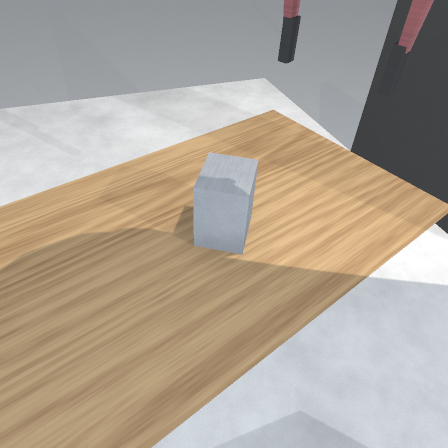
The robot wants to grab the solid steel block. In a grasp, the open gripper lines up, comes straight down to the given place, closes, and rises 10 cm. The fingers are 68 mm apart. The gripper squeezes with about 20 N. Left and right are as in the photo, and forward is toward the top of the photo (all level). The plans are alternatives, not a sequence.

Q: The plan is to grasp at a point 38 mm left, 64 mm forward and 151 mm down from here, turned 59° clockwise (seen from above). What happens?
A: A finger hits the solid steel block on the way in.

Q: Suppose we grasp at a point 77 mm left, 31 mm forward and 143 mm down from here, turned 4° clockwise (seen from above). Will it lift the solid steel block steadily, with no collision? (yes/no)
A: no

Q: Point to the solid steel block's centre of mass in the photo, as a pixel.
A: [225, 203]
